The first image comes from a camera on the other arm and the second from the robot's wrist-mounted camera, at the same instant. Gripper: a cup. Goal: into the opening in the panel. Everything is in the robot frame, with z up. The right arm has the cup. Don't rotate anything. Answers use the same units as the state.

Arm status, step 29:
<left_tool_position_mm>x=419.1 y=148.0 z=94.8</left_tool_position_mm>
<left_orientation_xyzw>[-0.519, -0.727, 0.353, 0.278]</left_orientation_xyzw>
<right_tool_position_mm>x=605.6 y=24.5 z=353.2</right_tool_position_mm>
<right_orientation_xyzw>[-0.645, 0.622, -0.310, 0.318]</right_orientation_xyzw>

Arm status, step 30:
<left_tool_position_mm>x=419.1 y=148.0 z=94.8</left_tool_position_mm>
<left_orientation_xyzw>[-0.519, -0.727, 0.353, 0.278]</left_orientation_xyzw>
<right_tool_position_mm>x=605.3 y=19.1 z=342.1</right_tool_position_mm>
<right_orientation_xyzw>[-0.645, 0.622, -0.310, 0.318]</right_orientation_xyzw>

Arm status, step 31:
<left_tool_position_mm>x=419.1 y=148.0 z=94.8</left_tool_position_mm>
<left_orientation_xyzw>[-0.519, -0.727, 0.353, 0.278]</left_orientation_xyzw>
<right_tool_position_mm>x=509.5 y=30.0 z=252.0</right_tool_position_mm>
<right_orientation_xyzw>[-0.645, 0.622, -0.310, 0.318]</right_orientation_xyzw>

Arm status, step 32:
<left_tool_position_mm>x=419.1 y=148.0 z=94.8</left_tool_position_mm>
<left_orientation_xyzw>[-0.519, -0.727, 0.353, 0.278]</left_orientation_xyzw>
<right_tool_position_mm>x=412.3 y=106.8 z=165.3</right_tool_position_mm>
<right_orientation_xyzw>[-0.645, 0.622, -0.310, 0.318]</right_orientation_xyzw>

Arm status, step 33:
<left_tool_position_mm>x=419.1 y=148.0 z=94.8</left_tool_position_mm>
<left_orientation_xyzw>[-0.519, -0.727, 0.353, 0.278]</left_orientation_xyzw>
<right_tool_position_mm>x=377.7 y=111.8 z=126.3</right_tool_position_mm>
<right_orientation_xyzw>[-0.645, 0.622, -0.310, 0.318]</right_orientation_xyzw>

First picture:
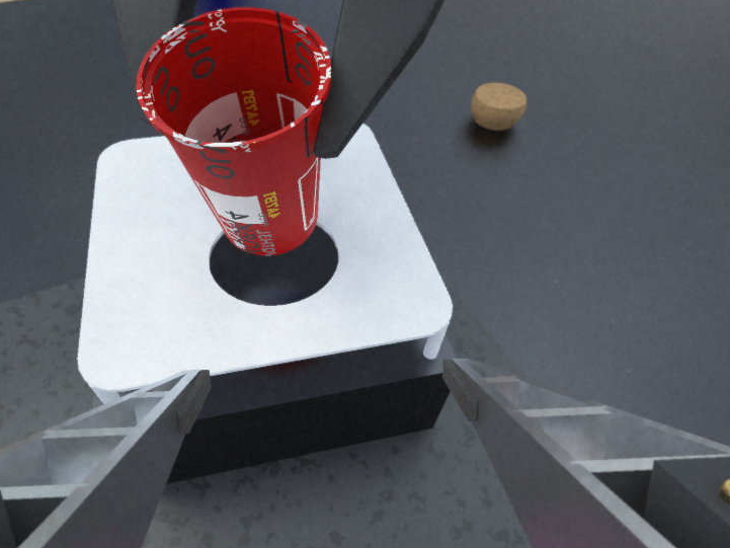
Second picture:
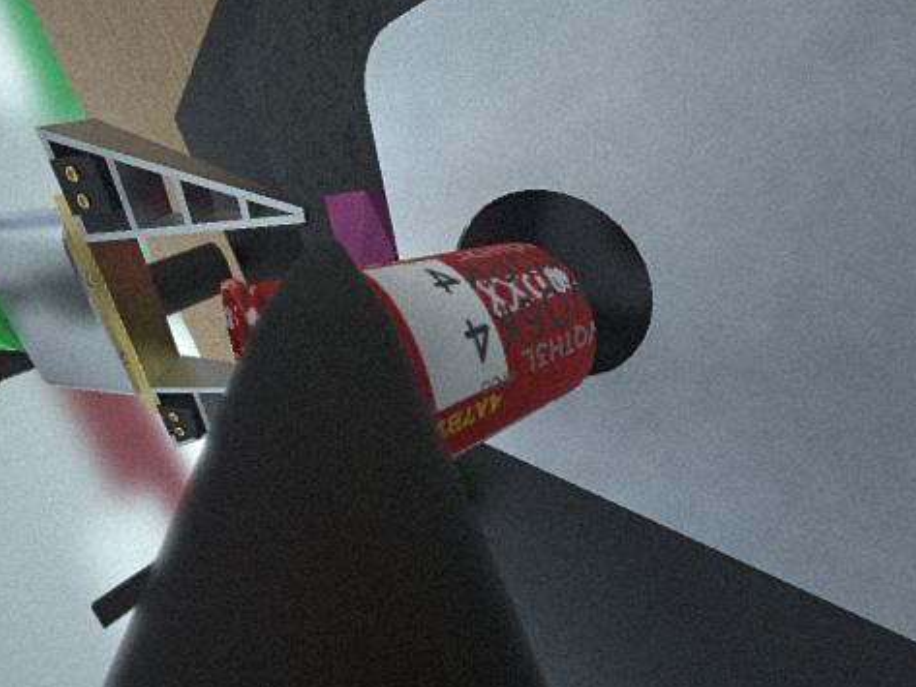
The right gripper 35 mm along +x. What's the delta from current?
x=35.0 y=0.0 z=0.0
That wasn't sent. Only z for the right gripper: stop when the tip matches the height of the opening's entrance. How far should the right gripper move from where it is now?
x=0.0 y=0.0 z=-14.1
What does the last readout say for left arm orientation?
[-0.519, -0.727, 0.353, 0.278]
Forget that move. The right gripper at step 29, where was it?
x=605.6 y=24.5 z=353.2
